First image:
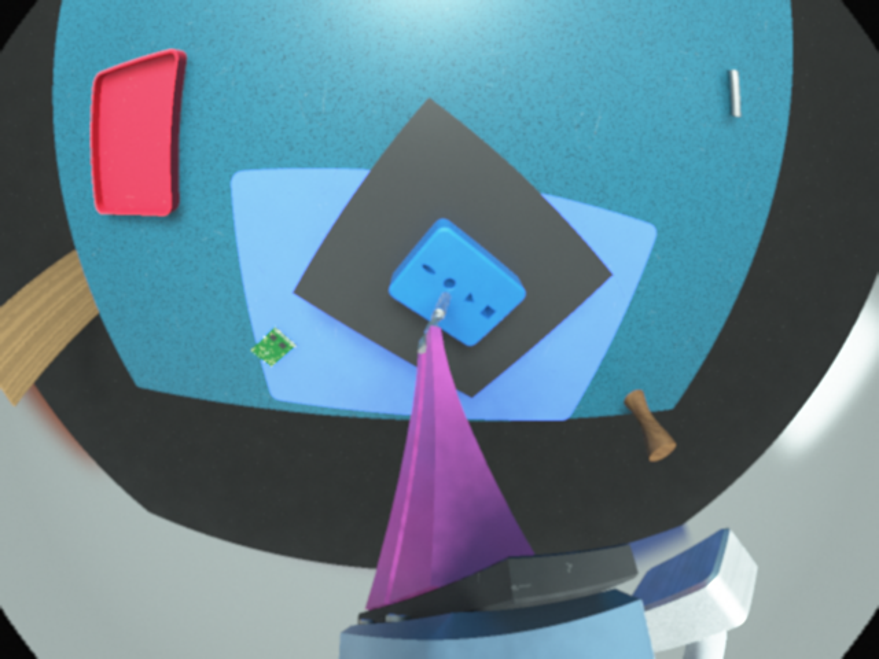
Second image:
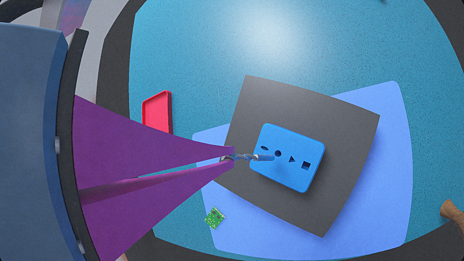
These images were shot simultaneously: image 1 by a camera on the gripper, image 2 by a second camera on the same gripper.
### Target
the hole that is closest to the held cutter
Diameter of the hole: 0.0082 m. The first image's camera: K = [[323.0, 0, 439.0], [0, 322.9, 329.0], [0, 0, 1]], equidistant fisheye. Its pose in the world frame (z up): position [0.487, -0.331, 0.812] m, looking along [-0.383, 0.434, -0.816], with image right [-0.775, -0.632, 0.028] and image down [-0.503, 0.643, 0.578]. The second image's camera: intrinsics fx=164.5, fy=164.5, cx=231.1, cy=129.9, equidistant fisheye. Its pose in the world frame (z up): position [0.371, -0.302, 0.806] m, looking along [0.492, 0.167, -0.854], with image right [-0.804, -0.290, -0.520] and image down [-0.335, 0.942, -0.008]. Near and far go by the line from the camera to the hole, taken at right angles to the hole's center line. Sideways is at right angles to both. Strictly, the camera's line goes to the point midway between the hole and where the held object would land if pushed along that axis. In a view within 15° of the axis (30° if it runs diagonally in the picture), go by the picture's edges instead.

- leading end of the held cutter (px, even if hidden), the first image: [446, 296]
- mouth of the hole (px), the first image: [449, 284]
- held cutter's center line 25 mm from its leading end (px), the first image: [440, 309]
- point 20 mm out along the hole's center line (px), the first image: [451, 298]
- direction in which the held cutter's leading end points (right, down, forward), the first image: [0.14, -0.40, 0.91]
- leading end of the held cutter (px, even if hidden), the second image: [272, 157]
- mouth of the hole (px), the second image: [277, 154]
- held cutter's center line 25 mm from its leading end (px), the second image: [260, 157]
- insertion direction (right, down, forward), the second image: [0.52, 0.01, 0.85]
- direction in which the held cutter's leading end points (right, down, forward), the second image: [0.69, 0.14, 0.71]
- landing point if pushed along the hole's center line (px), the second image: [275, 156]
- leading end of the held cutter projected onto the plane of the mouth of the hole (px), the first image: [445, 286]

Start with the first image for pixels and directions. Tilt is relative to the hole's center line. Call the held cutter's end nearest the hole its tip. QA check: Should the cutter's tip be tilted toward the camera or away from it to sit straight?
The tip should be tilted 13° toward the camera.

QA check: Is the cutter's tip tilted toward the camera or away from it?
The tip is tilted 13° away from the camera.

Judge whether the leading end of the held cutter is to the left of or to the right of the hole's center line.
left

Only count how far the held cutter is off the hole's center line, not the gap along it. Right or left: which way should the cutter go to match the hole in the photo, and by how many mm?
Right, 3 mm

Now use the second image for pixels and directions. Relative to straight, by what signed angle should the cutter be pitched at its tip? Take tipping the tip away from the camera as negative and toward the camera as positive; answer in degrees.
-8°

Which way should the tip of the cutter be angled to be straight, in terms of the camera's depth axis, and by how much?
Away from the camera, 8°

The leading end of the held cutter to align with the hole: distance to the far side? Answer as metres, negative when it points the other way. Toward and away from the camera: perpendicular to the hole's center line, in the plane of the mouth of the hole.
-0.003

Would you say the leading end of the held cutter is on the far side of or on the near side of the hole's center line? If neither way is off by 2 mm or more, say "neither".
far side
